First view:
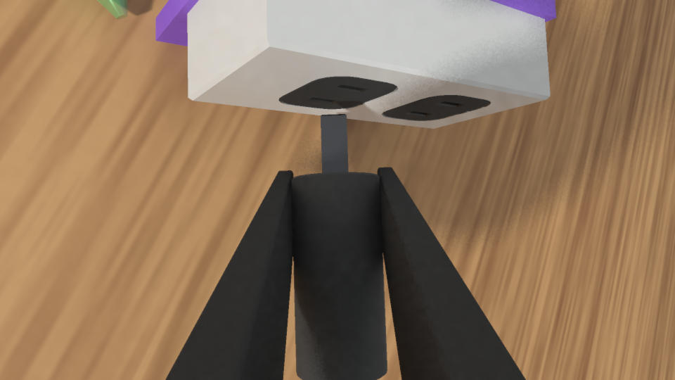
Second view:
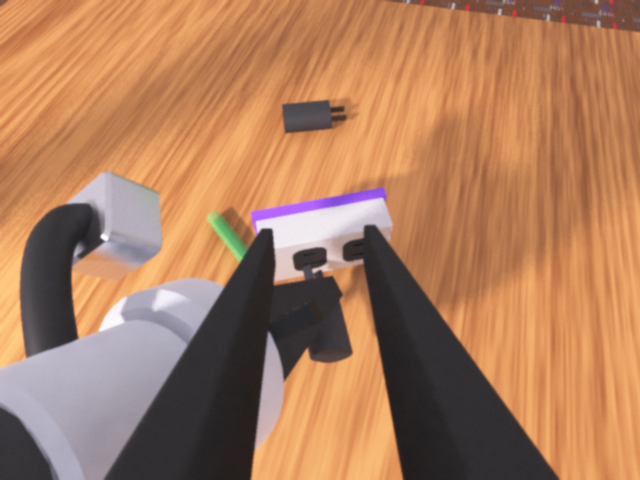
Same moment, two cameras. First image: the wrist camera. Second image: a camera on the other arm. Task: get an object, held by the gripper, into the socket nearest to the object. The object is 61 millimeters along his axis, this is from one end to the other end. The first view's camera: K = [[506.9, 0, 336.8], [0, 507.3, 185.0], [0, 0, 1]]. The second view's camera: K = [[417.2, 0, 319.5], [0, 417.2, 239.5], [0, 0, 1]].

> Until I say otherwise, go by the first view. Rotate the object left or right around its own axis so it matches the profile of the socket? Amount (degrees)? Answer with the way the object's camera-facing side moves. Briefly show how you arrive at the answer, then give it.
Across its tip, its midline runs from [321, 120] to [345, 119]
Matched to the socket, that would run from [323, 119] to [343, 121]
So it's rolled about 34° left
So: 34° right
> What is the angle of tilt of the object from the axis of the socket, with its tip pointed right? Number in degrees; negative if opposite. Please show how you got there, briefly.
Tip at [333, 120]
50 mm back along its center line: [340, 319]
If it were straight, that would be at [340, 319]
The difference has a component of 0.0 px right
At about 4.05 px/mm, that's 0.0 / 4.05 = 0.0 mm
Its tail end leans asin(0.0 / 50) = 0° that way
So: 0
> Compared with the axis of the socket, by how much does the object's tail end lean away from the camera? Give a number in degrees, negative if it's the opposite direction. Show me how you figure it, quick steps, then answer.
If it were straight, the object would be seen about 78° from end-on
It's seen about 78° from end-on
Its tail end leans 78 - 78 = 0°
So: 0
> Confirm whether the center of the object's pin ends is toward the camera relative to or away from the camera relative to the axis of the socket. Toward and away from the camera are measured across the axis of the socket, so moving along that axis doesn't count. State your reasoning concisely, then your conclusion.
The first view: tip at [333, 120], socket at [336, 95]
The second view: tip at [312, 268], socket at [310, 259]
Let g be the gap along the axis, d the offset away from the first view's camera, and s the offset to the right in the first view
s ≈ -1.0 mm
In the first view it looks 6.3 mm out along the axis: 0.97 g + 0.26 d = 6.3
In the second view it looks 0.0 mm across the axis (right is positive): 0.51 d + 0.86 s = 0.0
Solving: g = 6.0 mm, d = 1.7 mm
So: away
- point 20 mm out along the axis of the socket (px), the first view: [339, 173]
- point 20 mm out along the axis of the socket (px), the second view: [316, 285]
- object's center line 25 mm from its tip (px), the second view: [319, 301]
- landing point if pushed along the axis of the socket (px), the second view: [310, 260]
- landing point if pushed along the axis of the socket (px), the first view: [332, 96]
